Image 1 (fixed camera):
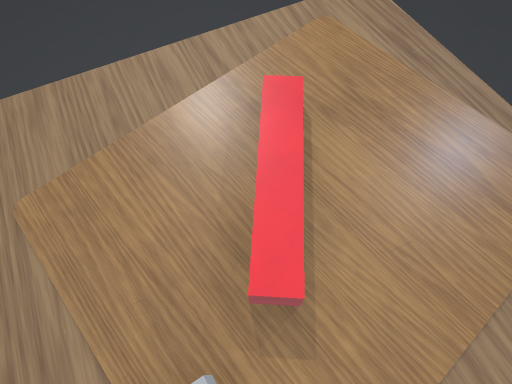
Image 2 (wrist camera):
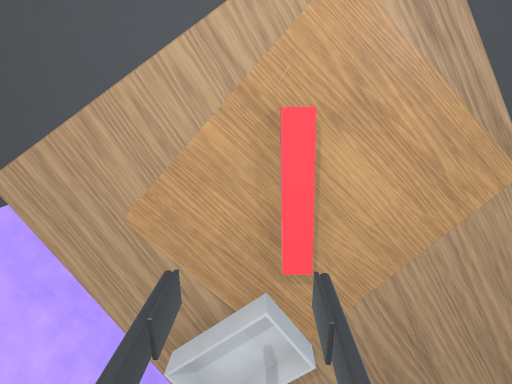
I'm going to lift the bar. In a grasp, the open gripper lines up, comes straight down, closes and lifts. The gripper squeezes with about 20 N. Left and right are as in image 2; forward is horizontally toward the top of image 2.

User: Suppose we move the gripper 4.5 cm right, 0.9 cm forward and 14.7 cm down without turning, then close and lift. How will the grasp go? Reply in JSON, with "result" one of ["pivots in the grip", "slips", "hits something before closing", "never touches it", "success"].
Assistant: {"result": "success"}
